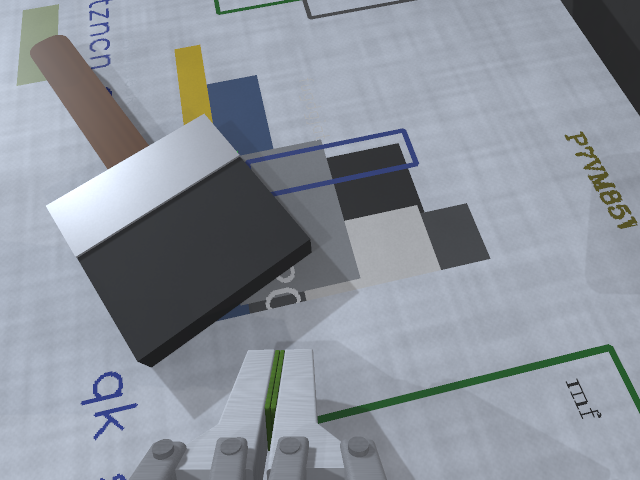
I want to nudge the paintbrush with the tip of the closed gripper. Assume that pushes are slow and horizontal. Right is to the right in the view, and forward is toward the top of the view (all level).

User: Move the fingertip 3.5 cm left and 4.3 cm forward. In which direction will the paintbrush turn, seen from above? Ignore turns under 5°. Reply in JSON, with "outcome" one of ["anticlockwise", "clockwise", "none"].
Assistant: {"outcome": "none"}

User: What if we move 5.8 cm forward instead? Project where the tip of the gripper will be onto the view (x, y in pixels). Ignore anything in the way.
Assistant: (287, 209)

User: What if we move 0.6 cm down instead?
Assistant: (283, 372)
